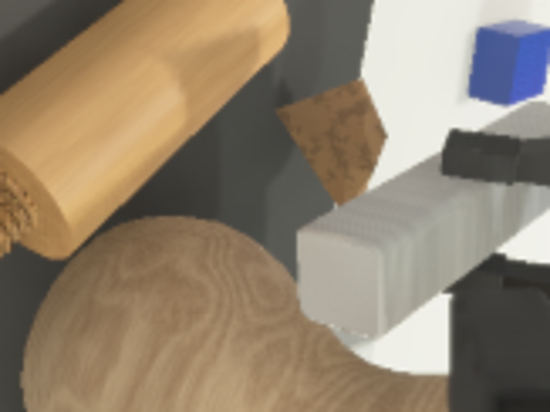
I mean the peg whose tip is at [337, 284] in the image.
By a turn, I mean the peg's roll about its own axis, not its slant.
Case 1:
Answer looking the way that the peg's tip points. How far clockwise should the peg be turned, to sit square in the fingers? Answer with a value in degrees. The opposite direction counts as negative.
-7
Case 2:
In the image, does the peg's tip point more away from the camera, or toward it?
Toward
